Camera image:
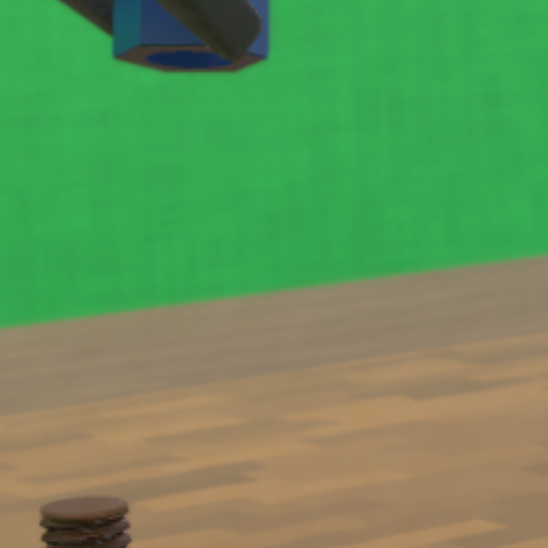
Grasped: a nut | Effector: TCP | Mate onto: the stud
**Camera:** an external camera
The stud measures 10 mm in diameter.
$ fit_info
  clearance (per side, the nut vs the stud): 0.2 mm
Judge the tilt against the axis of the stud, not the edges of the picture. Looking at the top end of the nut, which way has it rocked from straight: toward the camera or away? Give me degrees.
Away from the camera, 12°
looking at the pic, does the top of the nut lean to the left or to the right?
right
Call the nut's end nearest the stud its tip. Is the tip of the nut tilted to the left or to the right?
The tip is tilted to the left.
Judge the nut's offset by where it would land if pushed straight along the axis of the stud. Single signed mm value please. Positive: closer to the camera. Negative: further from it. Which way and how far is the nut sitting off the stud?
-22.5
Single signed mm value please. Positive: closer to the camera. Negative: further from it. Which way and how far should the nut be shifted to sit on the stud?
22.5
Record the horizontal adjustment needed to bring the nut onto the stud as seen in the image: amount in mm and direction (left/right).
15.4 mm left
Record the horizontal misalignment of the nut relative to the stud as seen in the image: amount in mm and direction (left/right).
15.4 mm right
